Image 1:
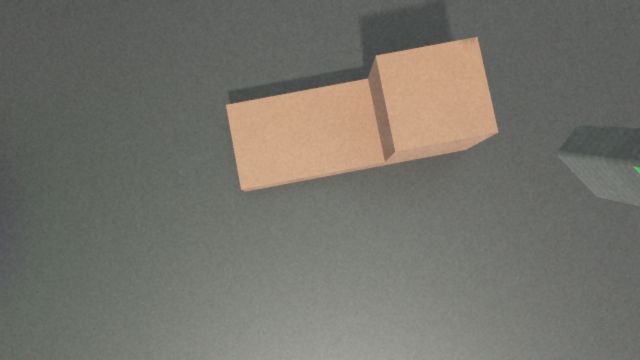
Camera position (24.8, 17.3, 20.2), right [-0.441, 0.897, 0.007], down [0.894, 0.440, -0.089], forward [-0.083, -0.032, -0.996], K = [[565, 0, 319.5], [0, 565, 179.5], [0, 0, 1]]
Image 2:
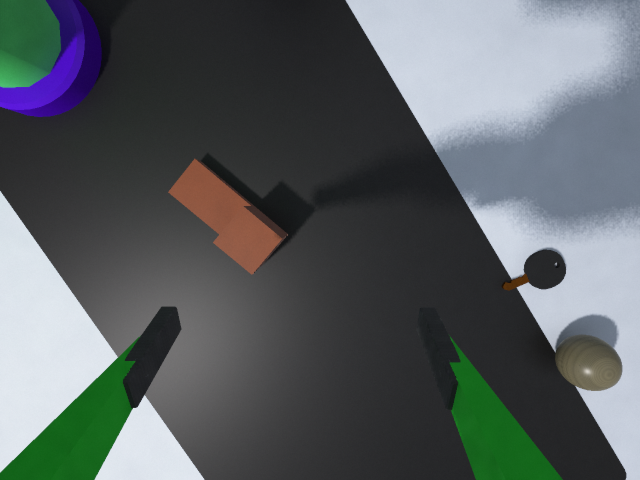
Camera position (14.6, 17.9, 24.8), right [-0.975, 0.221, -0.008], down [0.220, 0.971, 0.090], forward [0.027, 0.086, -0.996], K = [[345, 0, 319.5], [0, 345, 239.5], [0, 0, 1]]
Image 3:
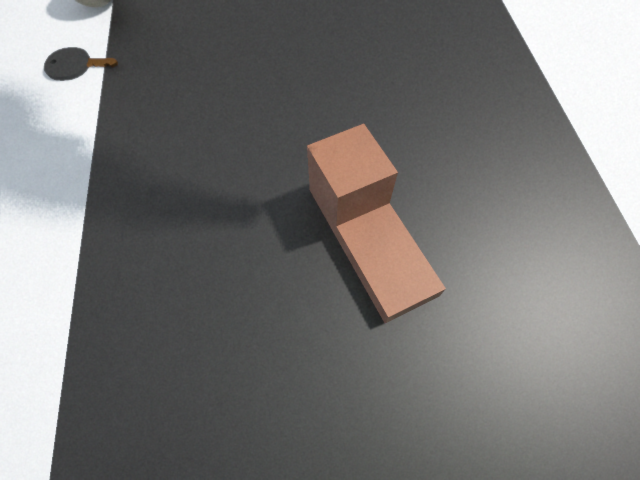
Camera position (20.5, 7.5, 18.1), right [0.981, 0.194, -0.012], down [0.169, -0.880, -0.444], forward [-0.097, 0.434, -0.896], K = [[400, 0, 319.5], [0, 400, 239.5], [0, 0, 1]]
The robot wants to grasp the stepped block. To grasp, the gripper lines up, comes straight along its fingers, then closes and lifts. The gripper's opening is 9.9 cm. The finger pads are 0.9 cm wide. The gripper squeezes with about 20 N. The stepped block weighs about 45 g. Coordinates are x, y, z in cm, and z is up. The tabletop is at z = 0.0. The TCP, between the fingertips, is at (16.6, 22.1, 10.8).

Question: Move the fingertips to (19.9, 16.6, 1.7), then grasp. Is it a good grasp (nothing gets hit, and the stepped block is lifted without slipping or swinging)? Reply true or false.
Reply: false

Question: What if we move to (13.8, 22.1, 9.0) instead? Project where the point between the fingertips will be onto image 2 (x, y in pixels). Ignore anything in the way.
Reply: (358, 293)

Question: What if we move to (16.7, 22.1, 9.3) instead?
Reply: (298, 308)
